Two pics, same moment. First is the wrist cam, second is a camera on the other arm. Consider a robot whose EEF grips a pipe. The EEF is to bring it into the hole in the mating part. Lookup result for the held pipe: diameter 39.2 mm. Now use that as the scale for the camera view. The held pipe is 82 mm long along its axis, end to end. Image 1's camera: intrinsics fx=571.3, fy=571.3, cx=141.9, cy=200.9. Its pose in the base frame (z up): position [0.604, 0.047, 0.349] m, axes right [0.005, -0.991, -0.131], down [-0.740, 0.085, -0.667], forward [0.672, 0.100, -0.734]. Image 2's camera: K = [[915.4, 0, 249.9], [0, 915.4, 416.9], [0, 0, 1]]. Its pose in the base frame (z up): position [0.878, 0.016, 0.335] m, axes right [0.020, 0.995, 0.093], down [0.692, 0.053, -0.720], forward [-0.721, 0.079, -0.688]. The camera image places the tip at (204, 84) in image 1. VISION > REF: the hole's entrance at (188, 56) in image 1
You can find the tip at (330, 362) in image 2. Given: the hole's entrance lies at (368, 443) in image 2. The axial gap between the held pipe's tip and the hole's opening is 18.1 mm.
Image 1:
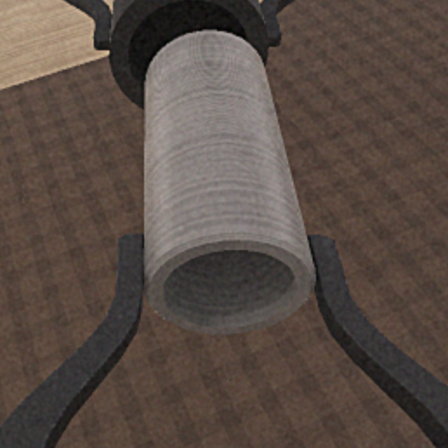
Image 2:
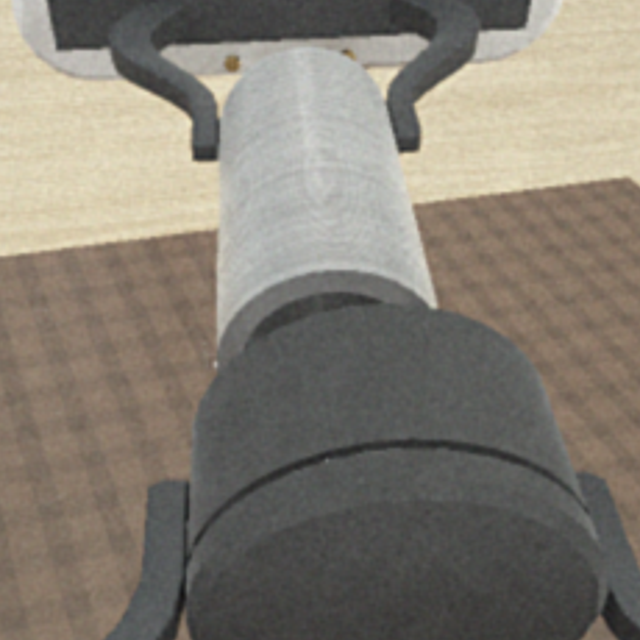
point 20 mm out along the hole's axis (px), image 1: (191, 90)
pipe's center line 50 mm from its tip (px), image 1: (217, 193)
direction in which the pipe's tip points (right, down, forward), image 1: [0.01, -0.72, 0.69]
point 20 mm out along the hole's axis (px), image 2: (355, 358)
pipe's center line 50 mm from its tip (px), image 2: (311, 202)
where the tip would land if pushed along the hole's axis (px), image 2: (339, 440)
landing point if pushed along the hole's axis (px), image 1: (201, 54)
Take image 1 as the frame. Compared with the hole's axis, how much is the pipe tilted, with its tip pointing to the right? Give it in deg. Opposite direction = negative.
0
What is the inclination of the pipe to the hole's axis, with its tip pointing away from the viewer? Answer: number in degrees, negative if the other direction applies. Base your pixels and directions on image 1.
0
